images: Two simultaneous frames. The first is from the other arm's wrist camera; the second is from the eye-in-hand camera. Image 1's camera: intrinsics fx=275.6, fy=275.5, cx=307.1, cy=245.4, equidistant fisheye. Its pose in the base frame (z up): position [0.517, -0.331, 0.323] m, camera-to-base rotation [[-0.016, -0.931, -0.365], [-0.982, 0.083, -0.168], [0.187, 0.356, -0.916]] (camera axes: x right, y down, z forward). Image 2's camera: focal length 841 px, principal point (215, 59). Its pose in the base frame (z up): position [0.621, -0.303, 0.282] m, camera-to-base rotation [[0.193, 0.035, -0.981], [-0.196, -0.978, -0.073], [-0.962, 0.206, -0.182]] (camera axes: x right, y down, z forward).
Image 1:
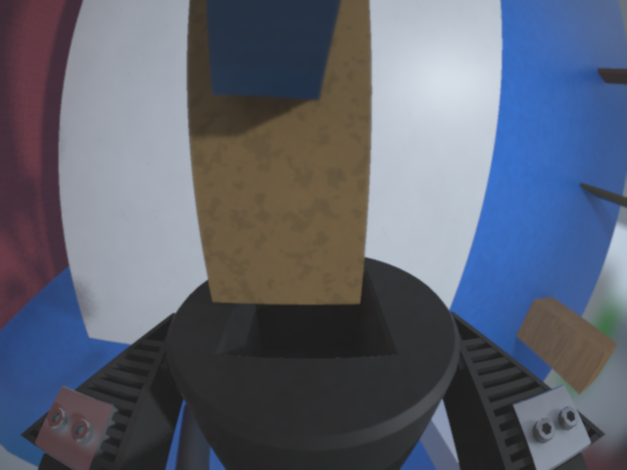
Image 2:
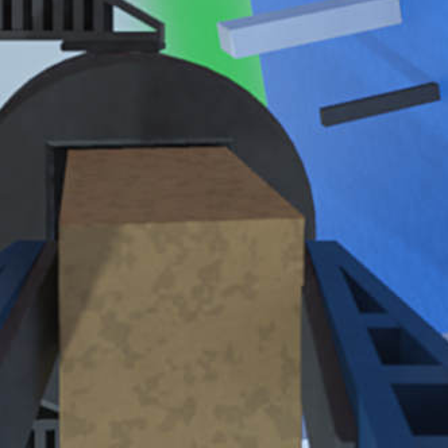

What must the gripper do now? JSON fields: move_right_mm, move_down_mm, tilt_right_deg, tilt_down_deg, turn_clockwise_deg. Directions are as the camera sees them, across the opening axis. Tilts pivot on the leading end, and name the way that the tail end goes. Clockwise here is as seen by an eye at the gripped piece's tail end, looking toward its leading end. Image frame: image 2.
{"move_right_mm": -0.1, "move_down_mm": 3.3, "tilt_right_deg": 1, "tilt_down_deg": 0, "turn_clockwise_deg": 0}

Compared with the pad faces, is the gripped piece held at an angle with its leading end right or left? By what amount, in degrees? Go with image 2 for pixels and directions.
9° left
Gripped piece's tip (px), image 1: (289, 268)
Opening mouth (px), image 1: (307, 305)
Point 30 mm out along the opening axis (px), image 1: (304, 159)
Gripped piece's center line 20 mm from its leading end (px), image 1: (286, 166)
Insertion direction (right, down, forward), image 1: [0.01, 0.92, 0.38]
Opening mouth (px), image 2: (142, 234)
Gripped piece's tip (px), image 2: (148, 226)
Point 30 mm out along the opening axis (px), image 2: (163, 290)
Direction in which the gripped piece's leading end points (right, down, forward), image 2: [-0.15, -0.04, 0.99]
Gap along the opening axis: 8.7 mm
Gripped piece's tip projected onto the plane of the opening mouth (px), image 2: (143, 214)
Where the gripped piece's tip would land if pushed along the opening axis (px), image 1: (291, 305)
